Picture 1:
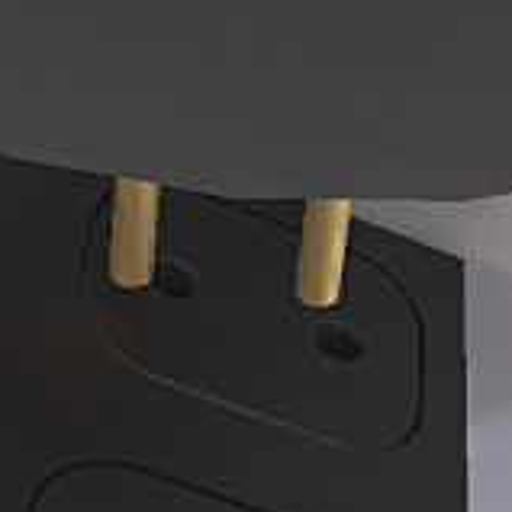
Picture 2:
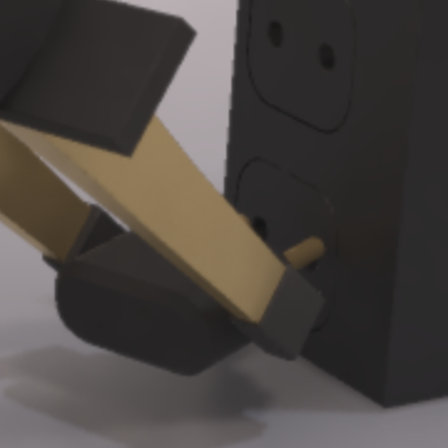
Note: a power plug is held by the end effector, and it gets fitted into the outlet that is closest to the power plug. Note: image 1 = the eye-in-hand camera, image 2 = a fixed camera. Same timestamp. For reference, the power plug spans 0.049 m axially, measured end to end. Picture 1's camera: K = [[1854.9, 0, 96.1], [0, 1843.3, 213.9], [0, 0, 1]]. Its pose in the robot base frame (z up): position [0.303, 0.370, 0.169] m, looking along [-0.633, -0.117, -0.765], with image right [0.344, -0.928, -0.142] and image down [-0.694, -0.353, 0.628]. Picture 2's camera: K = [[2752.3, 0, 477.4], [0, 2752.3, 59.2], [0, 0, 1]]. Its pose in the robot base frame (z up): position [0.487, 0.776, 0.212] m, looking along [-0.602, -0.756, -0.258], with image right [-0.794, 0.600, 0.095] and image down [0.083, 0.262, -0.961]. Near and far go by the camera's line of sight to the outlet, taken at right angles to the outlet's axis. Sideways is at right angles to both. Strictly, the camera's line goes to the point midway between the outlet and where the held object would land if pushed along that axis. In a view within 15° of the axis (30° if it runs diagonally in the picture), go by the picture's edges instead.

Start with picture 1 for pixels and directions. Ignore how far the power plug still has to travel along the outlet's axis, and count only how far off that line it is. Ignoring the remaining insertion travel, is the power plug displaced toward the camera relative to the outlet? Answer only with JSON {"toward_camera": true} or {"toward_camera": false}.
{"toward_camera": true}
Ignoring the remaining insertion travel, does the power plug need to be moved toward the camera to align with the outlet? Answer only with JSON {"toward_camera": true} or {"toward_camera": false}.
{"toward_camera": false}
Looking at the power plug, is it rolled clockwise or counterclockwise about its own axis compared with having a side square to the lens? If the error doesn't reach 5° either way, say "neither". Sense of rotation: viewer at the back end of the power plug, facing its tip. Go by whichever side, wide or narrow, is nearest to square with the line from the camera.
neither
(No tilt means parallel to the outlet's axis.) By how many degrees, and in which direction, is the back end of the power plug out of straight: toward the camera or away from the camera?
3°, away from the camera
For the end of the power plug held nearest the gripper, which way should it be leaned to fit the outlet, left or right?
right
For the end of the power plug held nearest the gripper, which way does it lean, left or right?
left
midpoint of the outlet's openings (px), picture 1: (257, 309)
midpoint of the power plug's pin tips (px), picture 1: (223, 288)
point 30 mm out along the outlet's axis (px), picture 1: (382, 103)
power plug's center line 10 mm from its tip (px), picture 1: (231, 205)
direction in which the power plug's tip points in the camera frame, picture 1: [-0.05, 0.85, 0.52]
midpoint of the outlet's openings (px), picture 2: (284, 244)
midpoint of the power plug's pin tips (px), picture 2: (280, 235)
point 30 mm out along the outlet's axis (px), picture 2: (159, 262)
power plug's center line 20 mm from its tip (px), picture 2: (218, 269)
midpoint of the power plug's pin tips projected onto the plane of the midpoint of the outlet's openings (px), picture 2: (300, 232)
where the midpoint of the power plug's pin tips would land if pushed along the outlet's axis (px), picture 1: (205, 318)
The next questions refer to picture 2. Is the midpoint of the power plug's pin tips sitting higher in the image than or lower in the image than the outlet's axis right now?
higher
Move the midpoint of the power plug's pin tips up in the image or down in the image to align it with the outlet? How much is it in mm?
1.9 mm down
